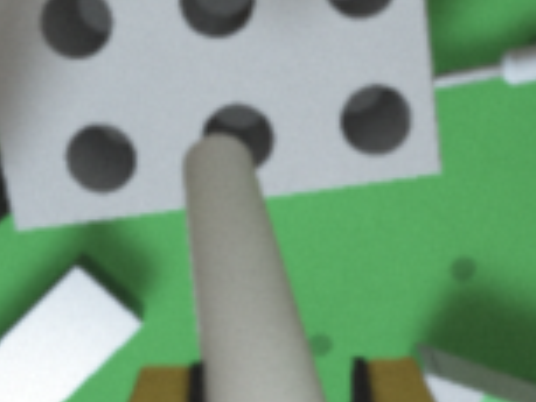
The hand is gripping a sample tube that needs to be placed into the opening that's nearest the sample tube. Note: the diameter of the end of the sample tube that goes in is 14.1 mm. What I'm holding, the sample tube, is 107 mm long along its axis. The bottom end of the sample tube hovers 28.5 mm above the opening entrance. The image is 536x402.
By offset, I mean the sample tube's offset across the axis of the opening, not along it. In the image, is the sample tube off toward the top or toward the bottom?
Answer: Top

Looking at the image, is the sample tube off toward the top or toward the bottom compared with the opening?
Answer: It's off toward the top of the image.

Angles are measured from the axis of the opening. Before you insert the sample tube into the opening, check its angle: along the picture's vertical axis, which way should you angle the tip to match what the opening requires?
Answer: Down
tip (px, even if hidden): (217, 166)
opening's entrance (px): (237, 139)
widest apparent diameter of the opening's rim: 74 px
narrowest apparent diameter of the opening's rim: 71 px
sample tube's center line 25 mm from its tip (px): (227, 219)
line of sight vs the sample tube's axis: 21°
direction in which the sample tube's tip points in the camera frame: [-0.14, -0.35, 0.93]
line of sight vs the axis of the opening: 14°
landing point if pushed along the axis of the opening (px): (221, 132)
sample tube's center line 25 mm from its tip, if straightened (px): (212, 207)
